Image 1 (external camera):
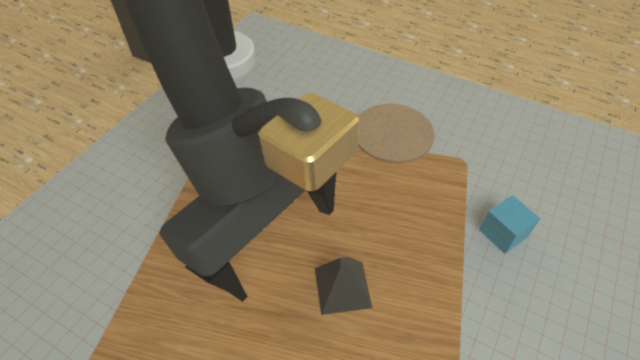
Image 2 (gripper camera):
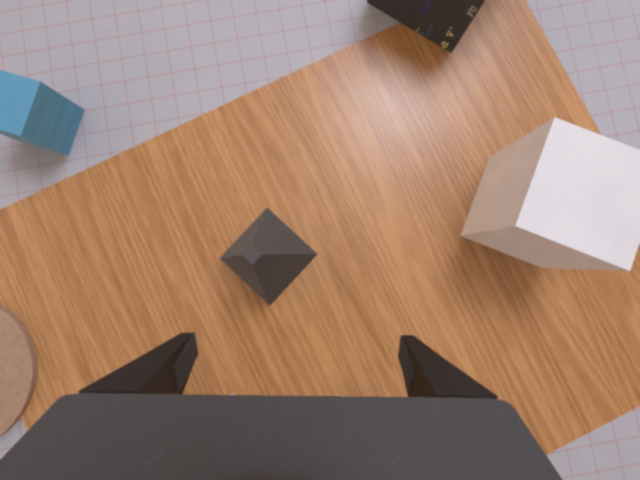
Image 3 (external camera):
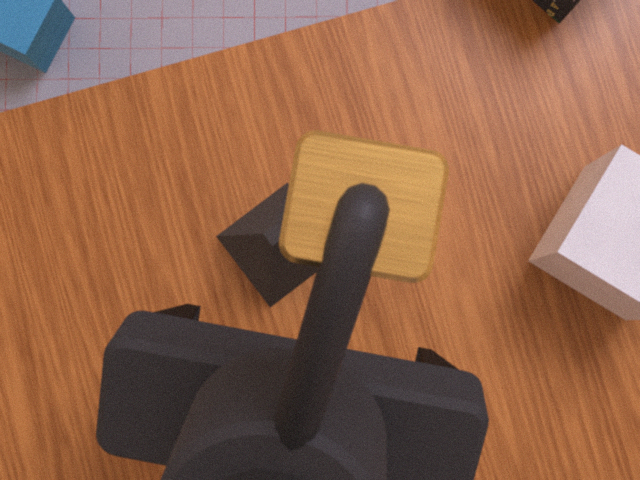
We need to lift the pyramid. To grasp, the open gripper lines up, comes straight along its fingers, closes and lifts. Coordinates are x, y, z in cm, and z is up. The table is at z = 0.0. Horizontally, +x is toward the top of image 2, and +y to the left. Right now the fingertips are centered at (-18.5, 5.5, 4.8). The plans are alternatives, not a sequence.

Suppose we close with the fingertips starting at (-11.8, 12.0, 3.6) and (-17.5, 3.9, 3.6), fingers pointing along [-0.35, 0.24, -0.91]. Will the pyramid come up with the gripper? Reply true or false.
true

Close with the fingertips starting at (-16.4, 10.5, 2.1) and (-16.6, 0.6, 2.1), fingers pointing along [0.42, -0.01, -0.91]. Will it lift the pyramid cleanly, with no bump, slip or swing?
No

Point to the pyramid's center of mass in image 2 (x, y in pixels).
(264, 255)

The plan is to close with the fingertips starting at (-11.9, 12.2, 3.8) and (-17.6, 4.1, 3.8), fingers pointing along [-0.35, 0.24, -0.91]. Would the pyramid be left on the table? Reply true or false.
false

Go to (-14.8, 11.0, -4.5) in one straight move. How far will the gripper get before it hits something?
About 5.7 cm

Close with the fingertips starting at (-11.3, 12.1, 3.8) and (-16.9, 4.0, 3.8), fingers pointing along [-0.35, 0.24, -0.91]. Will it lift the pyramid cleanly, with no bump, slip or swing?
Yes
